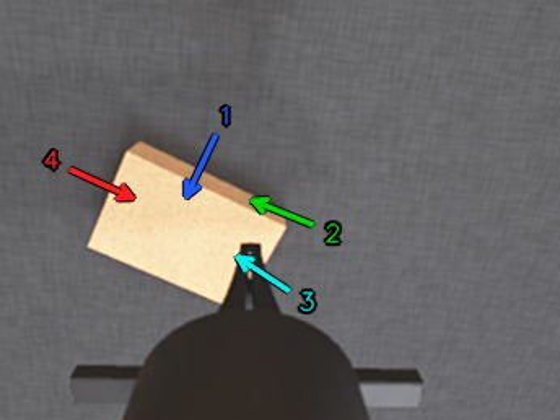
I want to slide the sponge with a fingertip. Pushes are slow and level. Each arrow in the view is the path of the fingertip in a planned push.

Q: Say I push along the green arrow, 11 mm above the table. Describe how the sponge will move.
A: It slides, and turns counterclockwise by about 15° (seen from above).
